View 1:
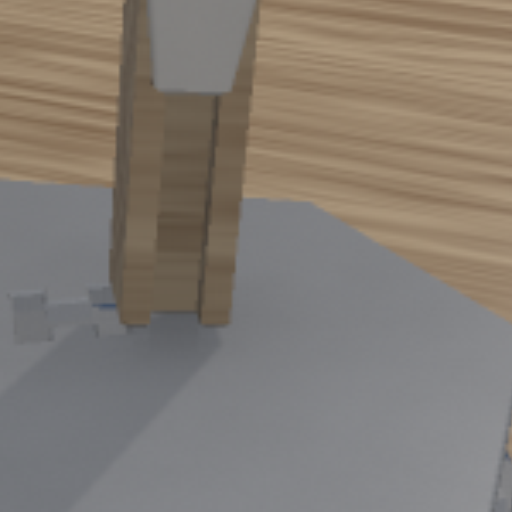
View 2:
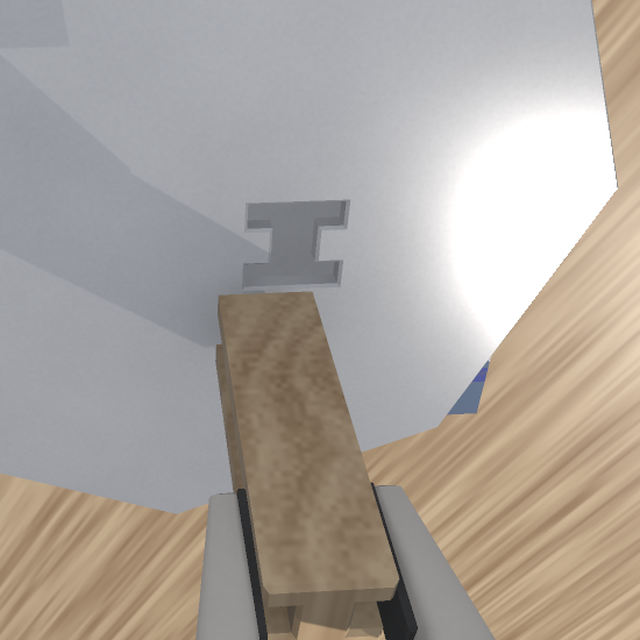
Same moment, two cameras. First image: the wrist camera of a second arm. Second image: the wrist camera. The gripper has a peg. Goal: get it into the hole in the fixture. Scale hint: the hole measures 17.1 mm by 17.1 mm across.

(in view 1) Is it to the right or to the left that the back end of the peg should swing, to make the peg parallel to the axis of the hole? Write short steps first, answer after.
Tip at [167, 303]
30 mm back along its center line: [181, 120]
If it were straight, that would be at [156, 121]
The difference has a component of 24.6 px to the right
At about 6.78 px/mm, that's 24.6 / 6.78 = 3.6 mm
Its back end leans asin(3.6 / 30) = 7° that way, so its tip points to the left
Final answer: Left

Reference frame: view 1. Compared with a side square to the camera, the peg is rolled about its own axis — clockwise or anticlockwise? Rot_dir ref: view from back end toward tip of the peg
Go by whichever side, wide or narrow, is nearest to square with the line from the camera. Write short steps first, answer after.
Across its tip, its midline runs from [118, 302] to [216, 303]
Square to the camera, that would run from [118, 299] to [216, 307]
So it's rolled about 10° anticlockwise
Final answer: Anticlockwise

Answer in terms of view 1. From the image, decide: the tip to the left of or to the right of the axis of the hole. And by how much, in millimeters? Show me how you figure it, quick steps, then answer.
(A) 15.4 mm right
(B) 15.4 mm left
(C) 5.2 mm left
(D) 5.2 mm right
Tip at [167, 303], hole at [70, 312]
Gap along the axis ≈ 2.7 mm
Pushed straight in, it lands at [168, 318]
Its miss has a component of 97.9 px to the right
Scale that way ≈ 6.36 px/mm
Offset = 97.9 / 6.36 = 15.4 mm
Final answer: A

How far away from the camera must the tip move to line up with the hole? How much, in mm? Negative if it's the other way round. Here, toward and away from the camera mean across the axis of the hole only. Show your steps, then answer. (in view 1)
View 1: tip at [167, 303], hole at [70, 312]
View 2: tip at [261, 324], hole at [294, 246]
Let g be the gap along the axis, d the offset away from view 1's camera, and s the offset to the right in view 1
s ≈ 15.4 mm
In view 1 it looks 0.2 mm out along the axis: 0.89 g + 0.46 d - 0.01 s = 0.2
In view 2 it looks -10.6 mm across the axis (right is positive): 0.9 d - 0.43 s = -10.6
Solving: g = 2.7 mm, d = -4.4 mm
Final answer: 4.4
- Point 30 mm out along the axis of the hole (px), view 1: [53, 133]
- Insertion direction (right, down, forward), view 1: [0.00, 0.84, 0.55]
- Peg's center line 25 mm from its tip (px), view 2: [285, 434]
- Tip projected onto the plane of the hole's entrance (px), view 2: [259, 316]

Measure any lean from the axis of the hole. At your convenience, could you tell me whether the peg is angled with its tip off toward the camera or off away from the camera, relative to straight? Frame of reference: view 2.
Toward
